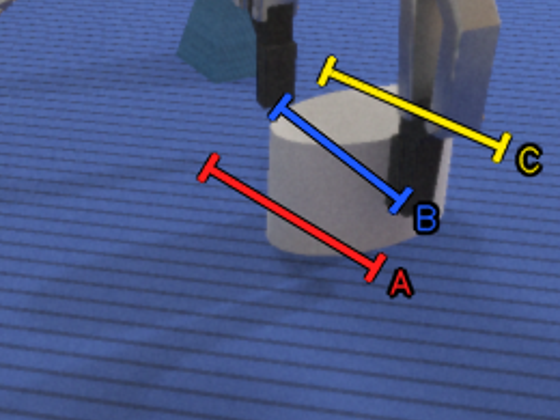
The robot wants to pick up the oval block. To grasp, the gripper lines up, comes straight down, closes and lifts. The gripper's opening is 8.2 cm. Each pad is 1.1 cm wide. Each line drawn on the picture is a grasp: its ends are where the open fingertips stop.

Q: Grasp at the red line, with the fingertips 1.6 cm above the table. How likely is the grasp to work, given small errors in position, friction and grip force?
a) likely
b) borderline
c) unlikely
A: c
